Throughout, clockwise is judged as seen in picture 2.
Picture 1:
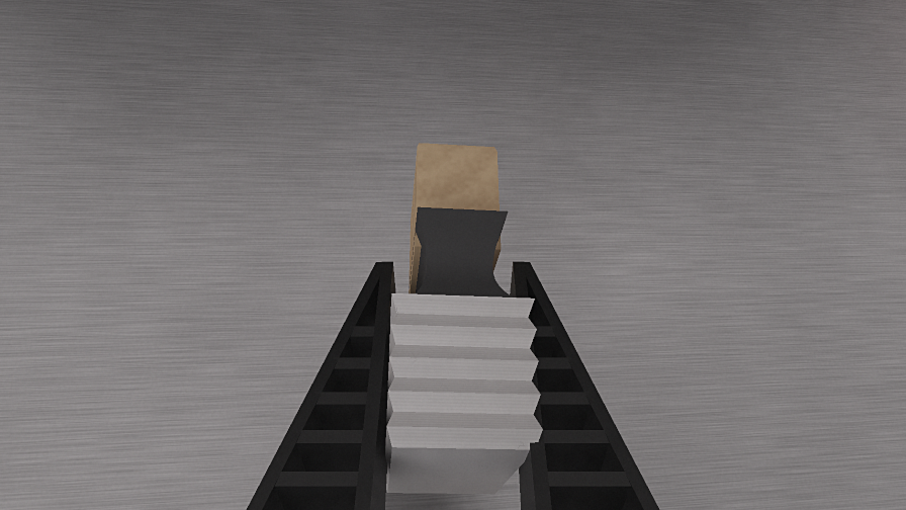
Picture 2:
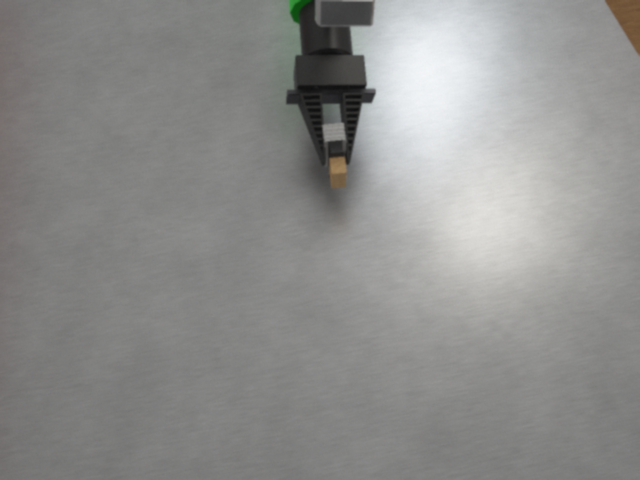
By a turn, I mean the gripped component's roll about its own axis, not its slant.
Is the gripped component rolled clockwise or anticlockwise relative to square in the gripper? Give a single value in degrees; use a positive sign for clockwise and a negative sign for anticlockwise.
-6
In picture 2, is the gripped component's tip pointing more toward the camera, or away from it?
toward
